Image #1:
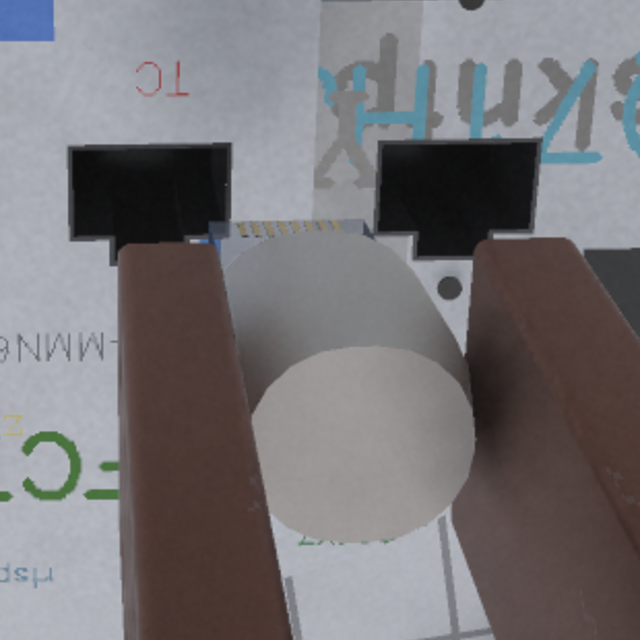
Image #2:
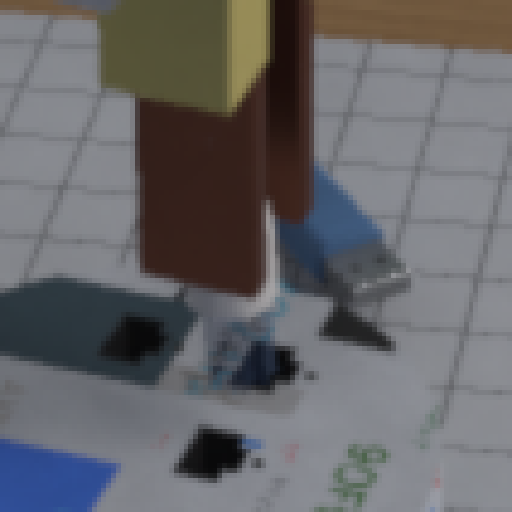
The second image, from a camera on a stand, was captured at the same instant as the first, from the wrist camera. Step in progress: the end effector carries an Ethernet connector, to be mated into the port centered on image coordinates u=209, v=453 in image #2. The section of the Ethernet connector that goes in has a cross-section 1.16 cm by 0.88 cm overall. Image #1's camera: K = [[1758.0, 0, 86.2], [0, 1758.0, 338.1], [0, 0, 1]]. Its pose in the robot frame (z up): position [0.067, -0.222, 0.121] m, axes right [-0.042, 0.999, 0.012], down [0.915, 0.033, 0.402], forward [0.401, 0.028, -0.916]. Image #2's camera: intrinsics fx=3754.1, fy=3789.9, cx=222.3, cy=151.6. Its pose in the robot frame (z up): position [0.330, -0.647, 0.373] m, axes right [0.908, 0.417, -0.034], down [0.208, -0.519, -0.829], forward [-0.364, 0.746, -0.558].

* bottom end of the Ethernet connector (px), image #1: (284, 261)
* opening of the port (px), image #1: (149, 192)
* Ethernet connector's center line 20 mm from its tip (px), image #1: (324, 357)
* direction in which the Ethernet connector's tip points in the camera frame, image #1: [-0.02, -0.35, 0.94]
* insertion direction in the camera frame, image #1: [-0.01, -0.40, 0.92]
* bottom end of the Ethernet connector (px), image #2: (240, 371)
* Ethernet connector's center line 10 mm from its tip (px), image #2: (235, 321)
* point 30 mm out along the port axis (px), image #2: (202, 305)
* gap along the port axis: 10 mm
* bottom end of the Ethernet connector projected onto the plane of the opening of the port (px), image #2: (242, 421)
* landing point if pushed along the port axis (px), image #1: (269, 215)

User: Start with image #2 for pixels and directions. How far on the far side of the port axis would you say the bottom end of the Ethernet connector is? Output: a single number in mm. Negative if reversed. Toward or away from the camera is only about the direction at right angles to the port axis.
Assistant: 8

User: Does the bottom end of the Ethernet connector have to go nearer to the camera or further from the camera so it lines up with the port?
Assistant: nearer

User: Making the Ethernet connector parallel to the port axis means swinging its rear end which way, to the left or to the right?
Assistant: right

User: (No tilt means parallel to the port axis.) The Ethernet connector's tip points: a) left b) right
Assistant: b

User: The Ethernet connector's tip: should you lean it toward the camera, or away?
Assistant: away

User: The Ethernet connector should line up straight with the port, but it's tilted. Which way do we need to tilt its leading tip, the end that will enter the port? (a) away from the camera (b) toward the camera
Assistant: a

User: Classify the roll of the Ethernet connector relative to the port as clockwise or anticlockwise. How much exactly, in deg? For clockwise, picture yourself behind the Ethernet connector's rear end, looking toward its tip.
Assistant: 0°
